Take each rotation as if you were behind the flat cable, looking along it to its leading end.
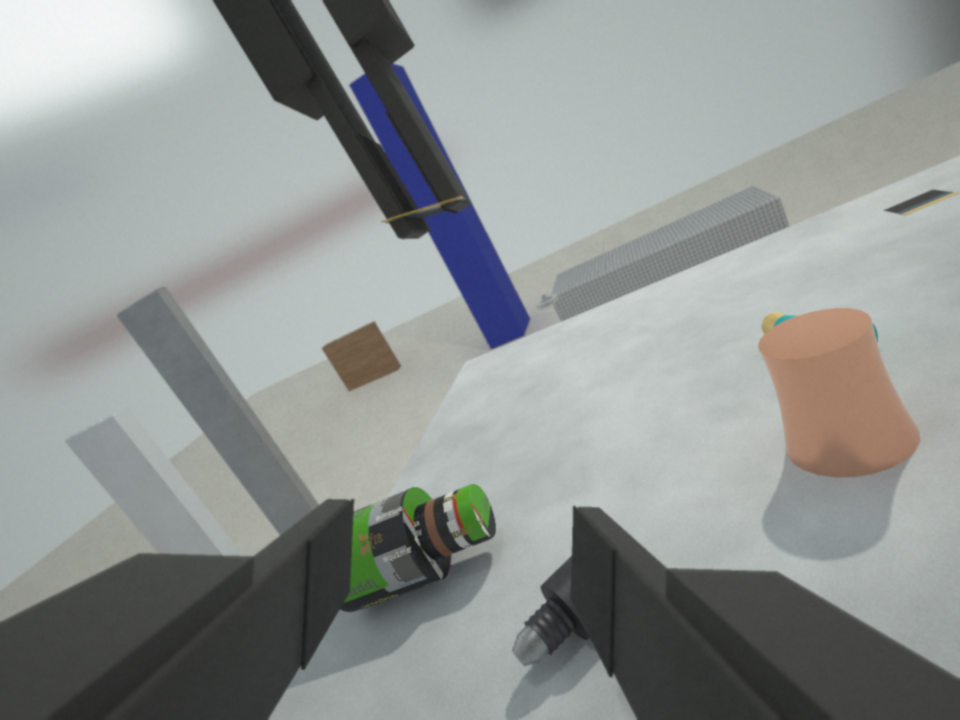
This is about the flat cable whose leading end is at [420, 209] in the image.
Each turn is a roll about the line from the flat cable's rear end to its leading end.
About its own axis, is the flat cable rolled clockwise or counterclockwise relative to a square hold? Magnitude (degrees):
counterclockwise, 15 deg

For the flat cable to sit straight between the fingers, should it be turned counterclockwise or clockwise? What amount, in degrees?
clockwise, 15 deg
